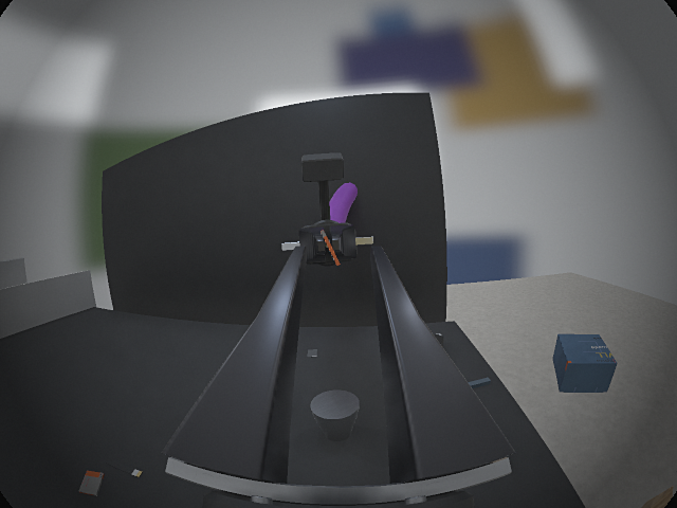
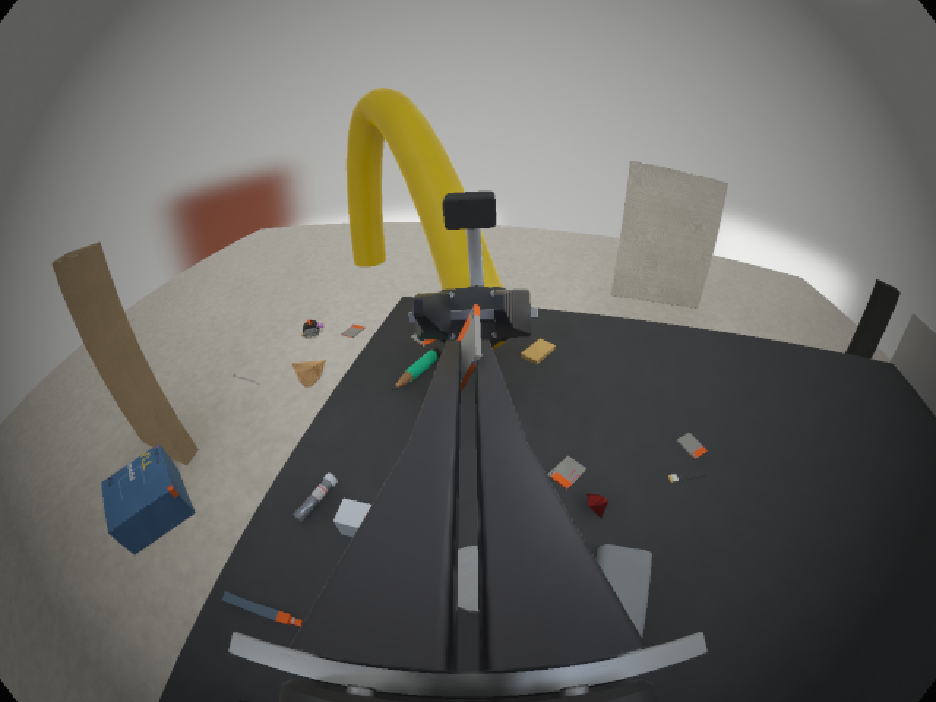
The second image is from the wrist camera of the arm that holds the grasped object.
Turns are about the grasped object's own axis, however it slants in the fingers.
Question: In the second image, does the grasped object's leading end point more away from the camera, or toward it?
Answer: Away

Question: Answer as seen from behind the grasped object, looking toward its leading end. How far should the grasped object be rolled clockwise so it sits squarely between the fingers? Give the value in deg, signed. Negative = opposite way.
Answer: -22

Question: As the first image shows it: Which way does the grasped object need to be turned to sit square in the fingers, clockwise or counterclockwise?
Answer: Clockwise

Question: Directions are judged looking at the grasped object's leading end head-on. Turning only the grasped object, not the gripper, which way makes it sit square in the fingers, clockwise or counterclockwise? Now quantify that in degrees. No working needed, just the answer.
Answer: Clockwise, 22 degrees
